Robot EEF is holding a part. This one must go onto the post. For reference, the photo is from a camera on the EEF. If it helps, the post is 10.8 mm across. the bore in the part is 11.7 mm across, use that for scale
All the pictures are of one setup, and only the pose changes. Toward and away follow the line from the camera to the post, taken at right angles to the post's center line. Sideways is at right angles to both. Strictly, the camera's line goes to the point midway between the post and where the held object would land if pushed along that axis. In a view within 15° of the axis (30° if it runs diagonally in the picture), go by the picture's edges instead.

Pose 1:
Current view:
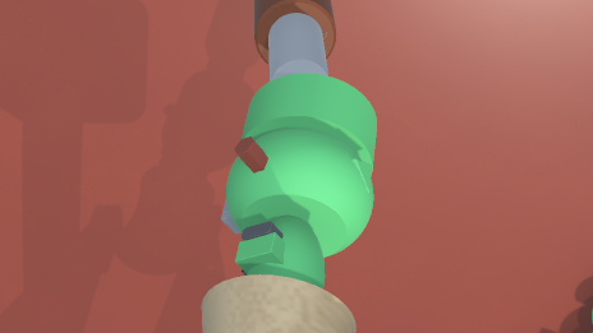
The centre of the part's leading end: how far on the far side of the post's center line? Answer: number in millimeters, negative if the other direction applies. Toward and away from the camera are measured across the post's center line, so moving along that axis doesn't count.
-1
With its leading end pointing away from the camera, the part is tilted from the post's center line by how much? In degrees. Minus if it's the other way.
-14
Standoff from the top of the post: 14 mm

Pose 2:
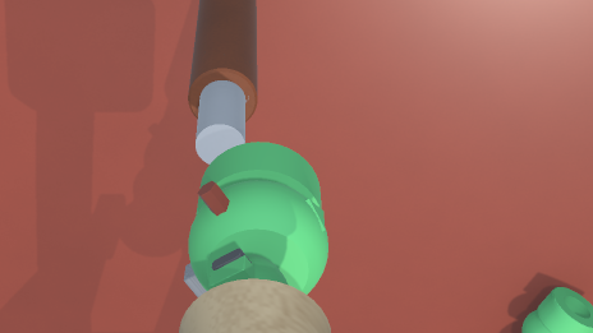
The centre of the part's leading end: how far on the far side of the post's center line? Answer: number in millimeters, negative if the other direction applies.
-10
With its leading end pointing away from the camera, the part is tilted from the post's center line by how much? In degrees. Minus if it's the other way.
3
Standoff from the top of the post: 33 mm

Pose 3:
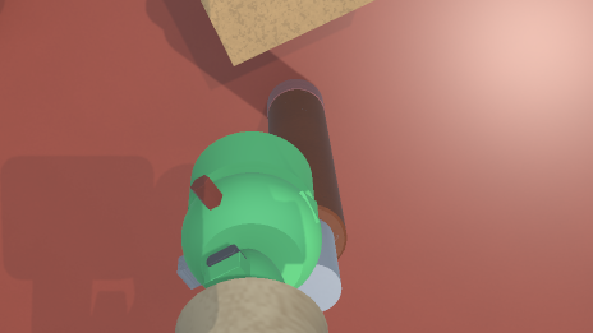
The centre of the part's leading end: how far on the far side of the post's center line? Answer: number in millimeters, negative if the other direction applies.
-24
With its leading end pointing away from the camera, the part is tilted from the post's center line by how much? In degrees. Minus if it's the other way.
-10
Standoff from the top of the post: 2 mm

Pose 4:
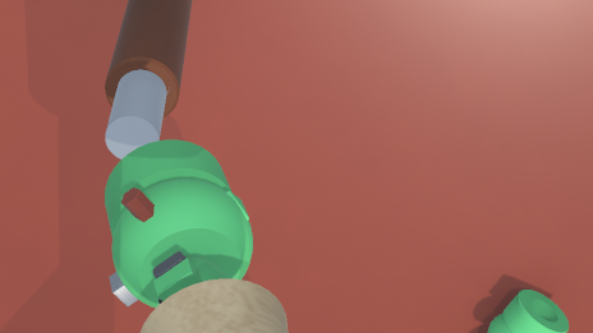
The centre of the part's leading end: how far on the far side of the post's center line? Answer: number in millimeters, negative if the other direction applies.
-5
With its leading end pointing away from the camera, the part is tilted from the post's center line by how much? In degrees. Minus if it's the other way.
4
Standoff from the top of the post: 23 mm

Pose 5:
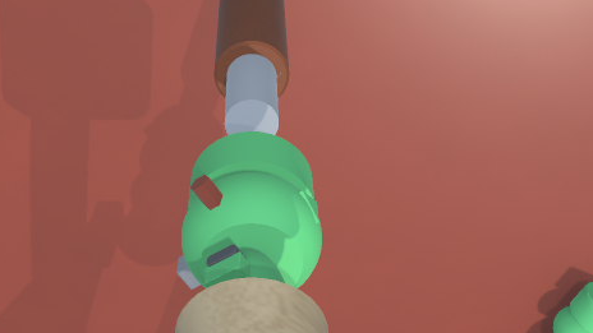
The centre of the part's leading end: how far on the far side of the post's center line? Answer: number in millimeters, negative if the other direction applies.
0
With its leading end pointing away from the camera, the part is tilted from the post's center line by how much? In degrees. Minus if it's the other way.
0
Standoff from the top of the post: 21 mm

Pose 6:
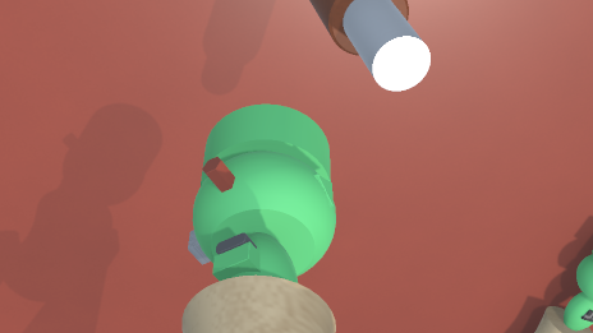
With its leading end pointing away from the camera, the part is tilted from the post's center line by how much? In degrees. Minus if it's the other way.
-1
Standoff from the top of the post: 7 mm

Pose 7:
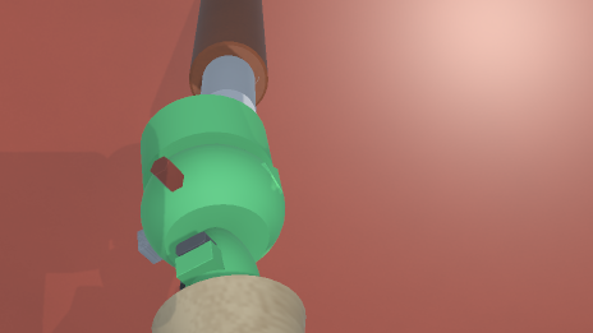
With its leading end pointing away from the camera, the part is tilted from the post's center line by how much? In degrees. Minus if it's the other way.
-18
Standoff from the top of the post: 13 mm

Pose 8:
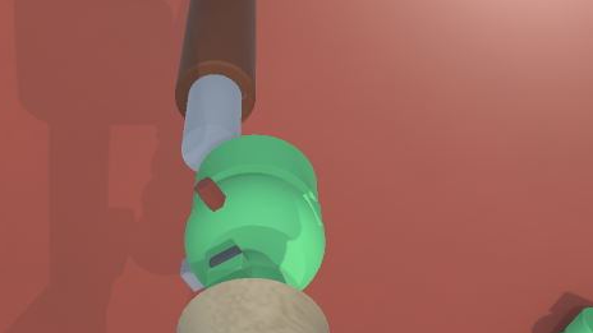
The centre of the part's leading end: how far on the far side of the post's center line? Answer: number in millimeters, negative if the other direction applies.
3
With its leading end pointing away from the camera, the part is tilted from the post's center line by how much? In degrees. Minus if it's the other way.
0
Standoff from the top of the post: 6 mm
